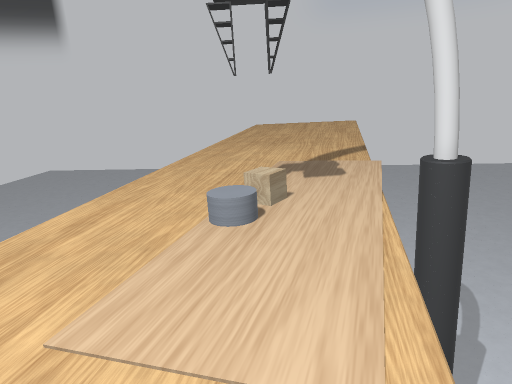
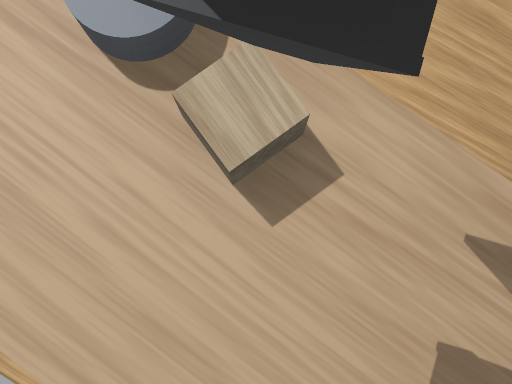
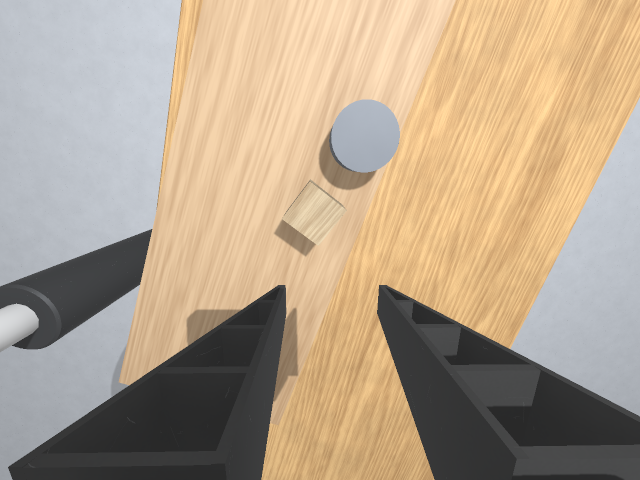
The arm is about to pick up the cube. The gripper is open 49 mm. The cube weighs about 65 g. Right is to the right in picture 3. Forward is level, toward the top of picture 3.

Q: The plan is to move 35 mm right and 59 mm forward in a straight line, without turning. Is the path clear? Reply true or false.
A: true
